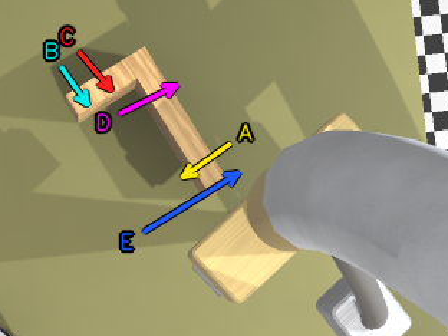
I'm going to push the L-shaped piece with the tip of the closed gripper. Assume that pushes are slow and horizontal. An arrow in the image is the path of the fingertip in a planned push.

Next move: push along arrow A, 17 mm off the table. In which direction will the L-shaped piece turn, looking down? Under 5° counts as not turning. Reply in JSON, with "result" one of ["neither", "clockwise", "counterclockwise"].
{"result": "clockwise"}
